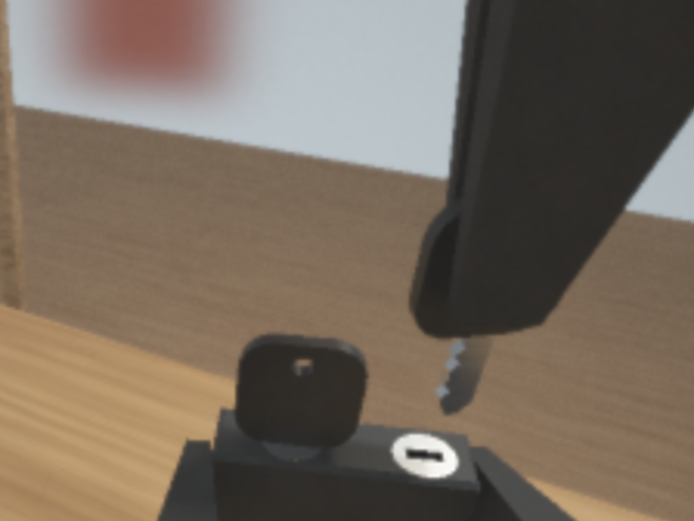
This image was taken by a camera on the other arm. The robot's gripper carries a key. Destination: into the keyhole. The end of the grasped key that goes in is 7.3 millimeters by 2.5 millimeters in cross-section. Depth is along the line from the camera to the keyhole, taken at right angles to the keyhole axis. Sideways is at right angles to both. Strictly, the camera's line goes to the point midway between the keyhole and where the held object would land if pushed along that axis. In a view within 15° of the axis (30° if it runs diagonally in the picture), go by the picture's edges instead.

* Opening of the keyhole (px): (424, 455)
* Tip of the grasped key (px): (447, 410)
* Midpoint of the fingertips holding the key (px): (484, 300)
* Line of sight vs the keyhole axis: 50 deg
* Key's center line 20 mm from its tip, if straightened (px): (475, 324)
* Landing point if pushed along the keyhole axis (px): (431, 458)
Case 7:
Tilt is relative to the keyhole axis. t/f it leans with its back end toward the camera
true
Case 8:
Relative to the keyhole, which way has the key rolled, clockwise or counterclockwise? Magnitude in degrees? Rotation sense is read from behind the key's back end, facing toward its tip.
Hard to tell from this view: somewhere between 3 deg clockwise and 30 deg counterclockwise. A closer look or another angle would help.
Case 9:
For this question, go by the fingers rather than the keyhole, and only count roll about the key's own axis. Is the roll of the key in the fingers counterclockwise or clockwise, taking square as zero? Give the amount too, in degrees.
Unclear from this view: probably between 1 deg clockwise and 32 deg counterclockwise. I'd look again from closer, or from another side.
